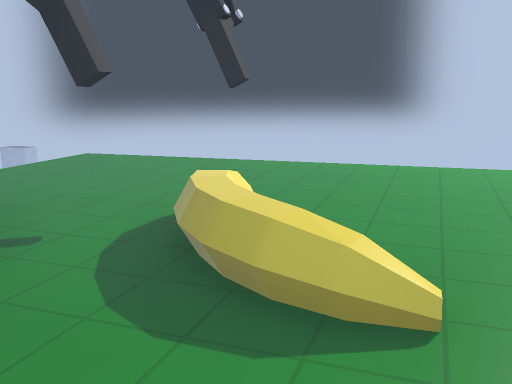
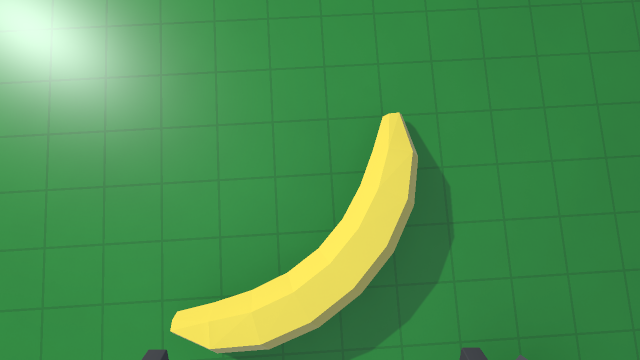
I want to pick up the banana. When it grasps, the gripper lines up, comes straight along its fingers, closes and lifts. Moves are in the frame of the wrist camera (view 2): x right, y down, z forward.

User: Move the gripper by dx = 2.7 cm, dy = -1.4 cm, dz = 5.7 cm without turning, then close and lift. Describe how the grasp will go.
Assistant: A finger hits the banana on the way in.

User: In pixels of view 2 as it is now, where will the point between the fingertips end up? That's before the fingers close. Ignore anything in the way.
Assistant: [371, 268]

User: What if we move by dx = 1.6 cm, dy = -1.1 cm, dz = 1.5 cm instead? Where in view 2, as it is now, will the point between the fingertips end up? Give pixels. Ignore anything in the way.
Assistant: [358, 308]

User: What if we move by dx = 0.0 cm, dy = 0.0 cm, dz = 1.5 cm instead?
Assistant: [316, 337]
